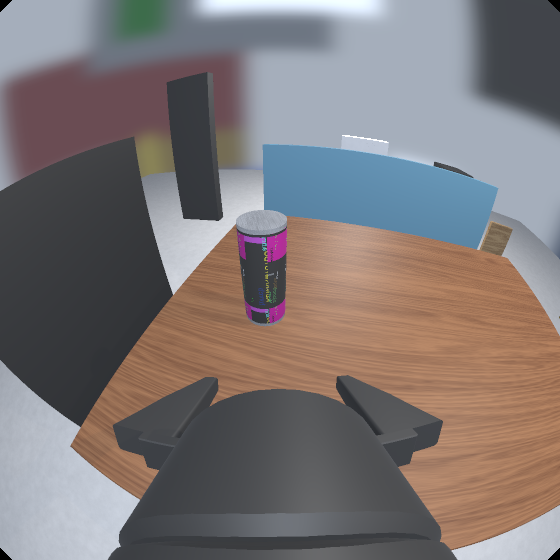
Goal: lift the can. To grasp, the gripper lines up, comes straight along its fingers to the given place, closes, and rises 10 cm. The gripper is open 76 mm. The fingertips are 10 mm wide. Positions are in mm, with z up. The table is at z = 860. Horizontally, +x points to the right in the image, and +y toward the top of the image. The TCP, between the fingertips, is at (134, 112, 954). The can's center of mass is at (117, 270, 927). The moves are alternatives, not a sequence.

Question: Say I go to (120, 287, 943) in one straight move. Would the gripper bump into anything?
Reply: No

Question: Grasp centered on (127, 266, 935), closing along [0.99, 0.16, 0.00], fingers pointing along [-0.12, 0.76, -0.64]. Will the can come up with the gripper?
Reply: Yes

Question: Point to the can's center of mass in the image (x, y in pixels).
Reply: (263, 271)

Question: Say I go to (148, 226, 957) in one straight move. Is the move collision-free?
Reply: Yes.

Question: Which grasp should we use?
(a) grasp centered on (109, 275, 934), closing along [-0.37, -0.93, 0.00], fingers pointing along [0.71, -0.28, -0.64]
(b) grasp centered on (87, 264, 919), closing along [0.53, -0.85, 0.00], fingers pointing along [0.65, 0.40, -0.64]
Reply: (a)

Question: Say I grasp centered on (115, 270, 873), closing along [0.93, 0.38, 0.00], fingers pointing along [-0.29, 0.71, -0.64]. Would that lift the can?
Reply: Yes

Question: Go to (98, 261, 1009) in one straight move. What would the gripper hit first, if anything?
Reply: Nothing
